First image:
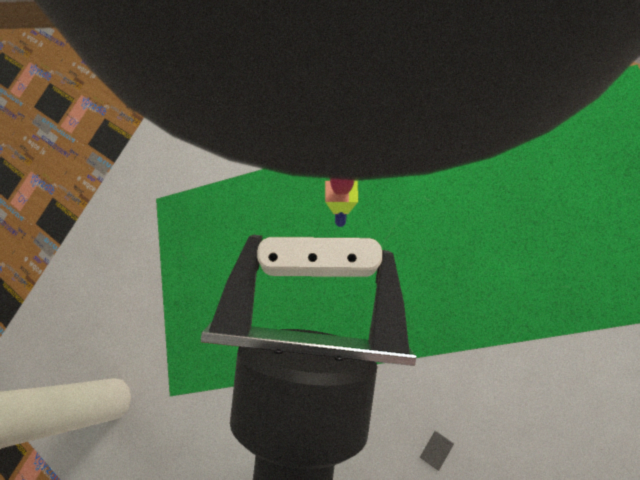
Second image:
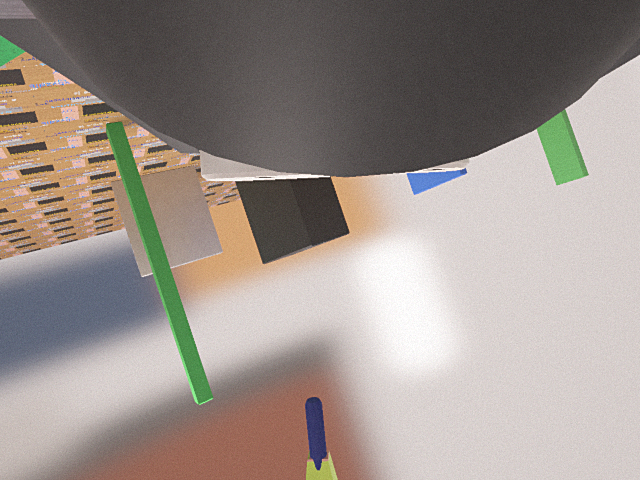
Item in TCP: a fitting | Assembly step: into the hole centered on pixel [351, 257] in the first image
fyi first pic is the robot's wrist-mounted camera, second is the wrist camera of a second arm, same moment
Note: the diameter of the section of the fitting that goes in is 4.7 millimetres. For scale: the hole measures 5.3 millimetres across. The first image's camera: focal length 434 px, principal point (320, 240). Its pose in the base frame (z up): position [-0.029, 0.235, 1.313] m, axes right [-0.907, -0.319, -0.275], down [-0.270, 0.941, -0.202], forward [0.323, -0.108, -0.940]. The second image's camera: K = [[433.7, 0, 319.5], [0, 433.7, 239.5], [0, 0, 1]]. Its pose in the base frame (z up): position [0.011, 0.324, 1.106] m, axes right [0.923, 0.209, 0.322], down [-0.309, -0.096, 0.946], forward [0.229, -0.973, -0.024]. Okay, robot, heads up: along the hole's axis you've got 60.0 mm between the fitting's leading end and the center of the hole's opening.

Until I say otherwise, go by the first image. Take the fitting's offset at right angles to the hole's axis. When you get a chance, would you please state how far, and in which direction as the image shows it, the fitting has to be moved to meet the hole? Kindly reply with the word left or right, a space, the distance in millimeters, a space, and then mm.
right 10 mm
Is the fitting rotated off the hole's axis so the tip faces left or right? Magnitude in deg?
Right, 3°
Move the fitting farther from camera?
Yes
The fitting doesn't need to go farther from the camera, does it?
Yes, it does.
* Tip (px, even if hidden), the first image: (340, 222)
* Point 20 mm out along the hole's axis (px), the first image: (355, 247)
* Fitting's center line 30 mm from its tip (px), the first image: (341, 194)
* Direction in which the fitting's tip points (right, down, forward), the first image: [0.03, 0.29, 0.96]
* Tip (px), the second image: (313, 399)
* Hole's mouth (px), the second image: (264, 177)
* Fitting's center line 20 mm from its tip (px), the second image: (319, 470)
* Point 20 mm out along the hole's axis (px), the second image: (268, 253)
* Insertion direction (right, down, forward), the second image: [-0.04, -1.00, -0.09]
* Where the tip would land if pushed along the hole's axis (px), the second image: (303, 175)
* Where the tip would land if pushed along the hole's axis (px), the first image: (333, 258)
